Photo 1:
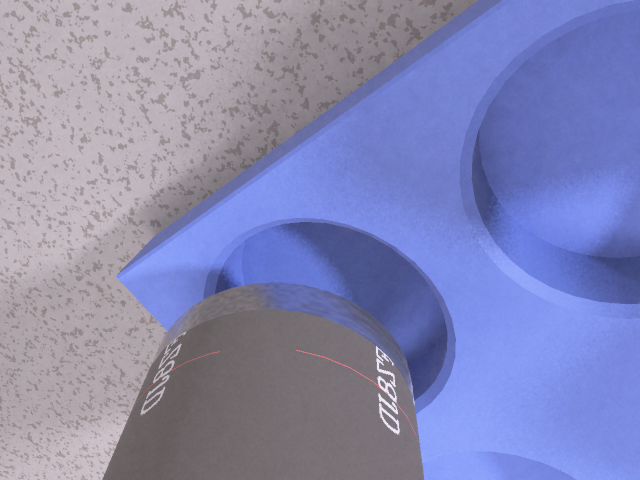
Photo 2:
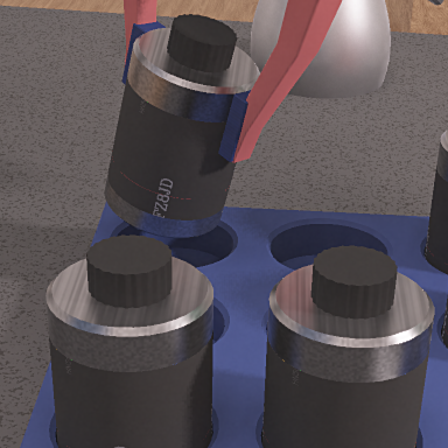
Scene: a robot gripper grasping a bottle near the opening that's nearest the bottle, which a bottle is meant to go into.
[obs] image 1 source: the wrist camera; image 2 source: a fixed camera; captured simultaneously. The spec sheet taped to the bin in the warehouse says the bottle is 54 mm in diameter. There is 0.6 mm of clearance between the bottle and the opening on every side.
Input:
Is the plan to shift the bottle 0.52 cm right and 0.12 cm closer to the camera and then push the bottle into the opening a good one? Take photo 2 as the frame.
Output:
Not yet. Swing the bottle's back end 12 degrees left and 7 degrees farther from the camera, pivoting on its leading end. Then make that move, and guide it straight in.
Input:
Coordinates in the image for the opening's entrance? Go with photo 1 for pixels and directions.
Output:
(323, 332)
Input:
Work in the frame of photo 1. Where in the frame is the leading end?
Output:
(282, 386)
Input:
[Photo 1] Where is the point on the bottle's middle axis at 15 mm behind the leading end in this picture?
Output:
(275, 439)
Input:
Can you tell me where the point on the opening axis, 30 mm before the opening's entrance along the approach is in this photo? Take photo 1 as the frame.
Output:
(280, 430)
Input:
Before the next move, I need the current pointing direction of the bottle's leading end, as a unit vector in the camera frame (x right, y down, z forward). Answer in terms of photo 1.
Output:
[0.04, -0.46, 0.88]
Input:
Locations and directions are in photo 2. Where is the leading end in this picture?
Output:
(162, 205)
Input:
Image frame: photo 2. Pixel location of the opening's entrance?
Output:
(174, 238)
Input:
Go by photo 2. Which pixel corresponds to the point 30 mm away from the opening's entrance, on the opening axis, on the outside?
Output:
(173, 178)
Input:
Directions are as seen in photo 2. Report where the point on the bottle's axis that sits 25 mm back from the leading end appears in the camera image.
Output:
(173, 159)
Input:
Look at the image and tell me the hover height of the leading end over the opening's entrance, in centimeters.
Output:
1.61
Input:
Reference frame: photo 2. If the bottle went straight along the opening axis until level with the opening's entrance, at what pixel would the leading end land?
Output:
(163, 237)
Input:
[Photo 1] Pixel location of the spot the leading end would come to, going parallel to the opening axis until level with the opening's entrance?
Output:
(305, 339)
